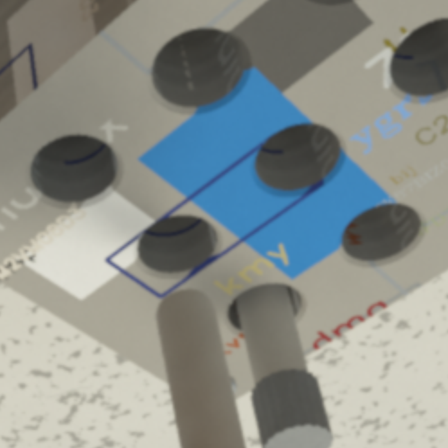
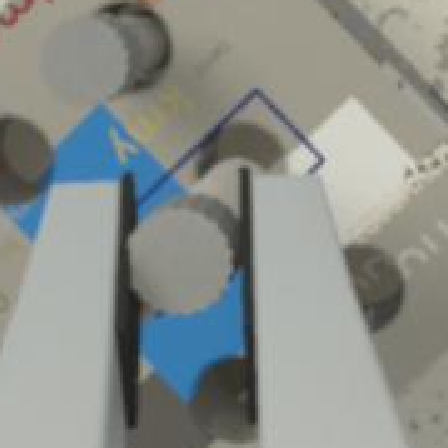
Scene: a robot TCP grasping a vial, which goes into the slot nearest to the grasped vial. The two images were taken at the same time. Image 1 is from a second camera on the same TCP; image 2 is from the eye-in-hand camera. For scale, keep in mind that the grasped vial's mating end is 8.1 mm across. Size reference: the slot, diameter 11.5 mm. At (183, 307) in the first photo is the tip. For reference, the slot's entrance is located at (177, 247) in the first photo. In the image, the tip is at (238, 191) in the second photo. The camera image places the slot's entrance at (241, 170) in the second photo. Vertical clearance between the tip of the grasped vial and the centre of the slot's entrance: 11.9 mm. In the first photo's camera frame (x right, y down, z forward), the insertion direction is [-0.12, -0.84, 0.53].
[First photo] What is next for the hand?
It's lined up and straight, so push it straight in.
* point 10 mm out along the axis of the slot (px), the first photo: (188, 300)
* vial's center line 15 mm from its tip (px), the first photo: (202, 394)
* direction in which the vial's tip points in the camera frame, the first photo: [-0.12, -0.84, 0.53]
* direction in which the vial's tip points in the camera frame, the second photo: [0.14, -0.14, 0.98]
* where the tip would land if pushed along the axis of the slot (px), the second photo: (249, 177)
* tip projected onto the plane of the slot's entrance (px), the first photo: (171, 244)
